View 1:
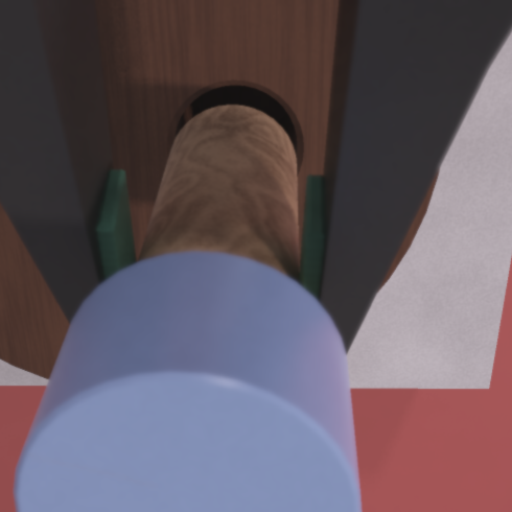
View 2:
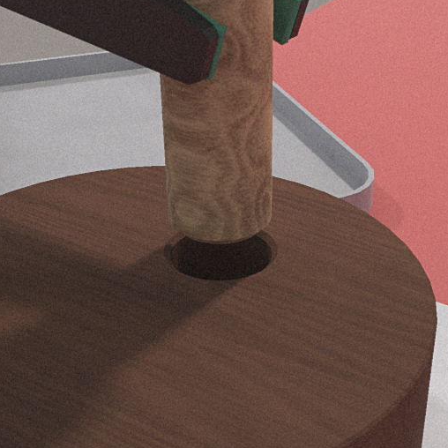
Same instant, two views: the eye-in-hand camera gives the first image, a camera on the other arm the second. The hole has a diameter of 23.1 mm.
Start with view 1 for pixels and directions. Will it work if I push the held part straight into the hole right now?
Yes. It's lined up and straight, so guide it straight in.
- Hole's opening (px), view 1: (235, 149)
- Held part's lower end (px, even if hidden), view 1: (233, 164)
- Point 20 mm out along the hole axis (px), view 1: (229, 192)
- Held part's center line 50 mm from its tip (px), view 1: (214, 304)
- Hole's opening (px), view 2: (221, 249)
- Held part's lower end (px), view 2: (220, 222)
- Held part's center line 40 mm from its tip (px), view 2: (215, 48)
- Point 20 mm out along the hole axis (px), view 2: (218, 170)
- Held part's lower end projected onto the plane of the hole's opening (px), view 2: (221, 249)
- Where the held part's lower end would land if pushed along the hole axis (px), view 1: (235, 149)
